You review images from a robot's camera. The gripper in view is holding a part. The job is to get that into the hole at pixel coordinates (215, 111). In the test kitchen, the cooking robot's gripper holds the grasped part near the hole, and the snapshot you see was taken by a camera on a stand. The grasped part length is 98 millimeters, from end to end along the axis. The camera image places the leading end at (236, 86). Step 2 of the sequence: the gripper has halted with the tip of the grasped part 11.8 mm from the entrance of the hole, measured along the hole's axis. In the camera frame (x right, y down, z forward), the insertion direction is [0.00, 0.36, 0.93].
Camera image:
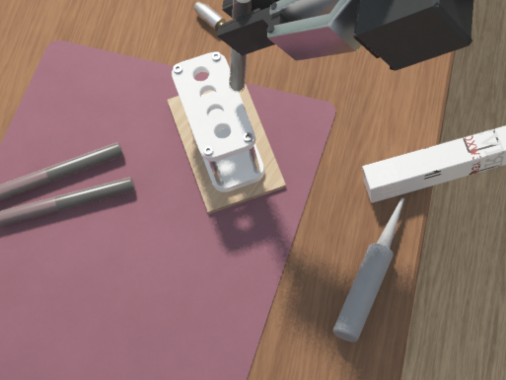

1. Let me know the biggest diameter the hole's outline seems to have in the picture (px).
17 px
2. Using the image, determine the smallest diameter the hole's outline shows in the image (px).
14 px
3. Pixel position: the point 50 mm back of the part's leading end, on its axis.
(239, 43)
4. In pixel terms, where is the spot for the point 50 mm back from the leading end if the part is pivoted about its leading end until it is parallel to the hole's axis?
(223, 40)
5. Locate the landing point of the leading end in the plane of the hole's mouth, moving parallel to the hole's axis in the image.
(239, 96)
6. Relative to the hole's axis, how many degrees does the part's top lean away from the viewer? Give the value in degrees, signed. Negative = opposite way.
-5
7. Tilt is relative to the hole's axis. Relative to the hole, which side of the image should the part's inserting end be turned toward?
Right
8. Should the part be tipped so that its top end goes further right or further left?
left
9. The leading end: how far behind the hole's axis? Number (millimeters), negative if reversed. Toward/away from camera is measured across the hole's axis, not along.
6.4
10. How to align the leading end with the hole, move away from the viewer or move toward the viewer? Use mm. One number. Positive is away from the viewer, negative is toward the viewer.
-6.4
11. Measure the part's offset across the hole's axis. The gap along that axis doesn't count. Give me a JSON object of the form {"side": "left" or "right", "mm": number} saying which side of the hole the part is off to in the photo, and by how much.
{"side": "right", "mm": 18.7}
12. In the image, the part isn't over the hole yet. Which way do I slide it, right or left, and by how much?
Left, 18.7 mm
